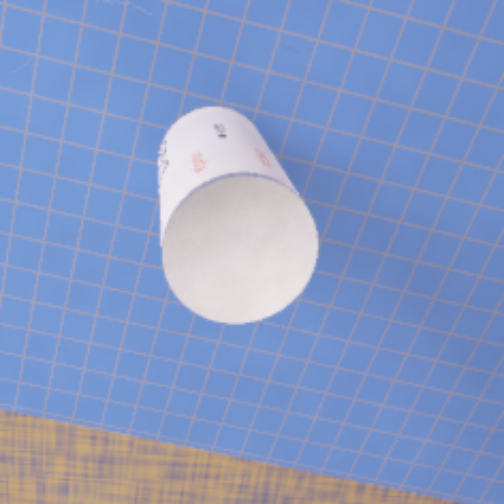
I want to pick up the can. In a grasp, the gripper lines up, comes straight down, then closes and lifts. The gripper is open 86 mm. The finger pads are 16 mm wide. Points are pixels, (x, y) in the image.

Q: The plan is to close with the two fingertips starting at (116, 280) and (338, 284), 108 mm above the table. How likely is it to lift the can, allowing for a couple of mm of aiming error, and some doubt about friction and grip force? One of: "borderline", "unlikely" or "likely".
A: borderline
